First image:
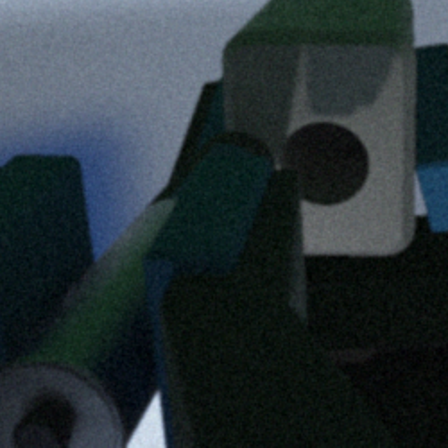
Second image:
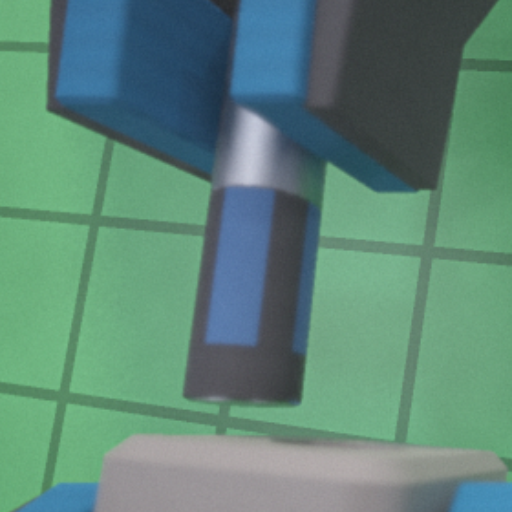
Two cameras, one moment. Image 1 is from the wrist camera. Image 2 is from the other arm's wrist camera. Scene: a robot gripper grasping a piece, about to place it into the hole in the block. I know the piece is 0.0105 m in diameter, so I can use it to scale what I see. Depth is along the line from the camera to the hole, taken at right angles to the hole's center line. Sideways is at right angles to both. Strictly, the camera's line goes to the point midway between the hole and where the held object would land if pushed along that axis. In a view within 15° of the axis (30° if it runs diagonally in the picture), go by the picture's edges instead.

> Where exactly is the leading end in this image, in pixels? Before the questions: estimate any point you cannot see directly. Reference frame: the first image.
(237, 167)
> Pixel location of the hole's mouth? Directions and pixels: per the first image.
(324, 164)
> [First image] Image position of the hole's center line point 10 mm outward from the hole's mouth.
(314, 199)
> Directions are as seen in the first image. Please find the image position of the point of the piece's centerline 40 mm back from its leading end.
(78, 387)
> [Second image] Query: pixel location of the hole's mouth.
(340, 445)
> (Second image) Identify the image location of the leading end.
(243, 404)
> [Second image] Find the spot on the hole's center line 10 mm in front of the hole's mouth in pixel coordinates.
(353, 337)
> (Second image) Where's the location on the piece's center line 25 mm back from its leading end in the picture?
(272, 160)
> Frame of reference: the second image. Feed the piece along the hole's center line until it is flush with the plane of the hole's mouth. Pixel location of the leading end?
(238, 435)
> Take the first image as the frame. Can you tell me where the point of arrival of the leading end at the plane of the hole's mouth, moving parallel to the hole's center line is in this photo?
(242, 158)
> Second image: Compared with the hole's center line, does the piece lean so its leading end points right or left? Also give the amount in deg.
Right, 1 degree
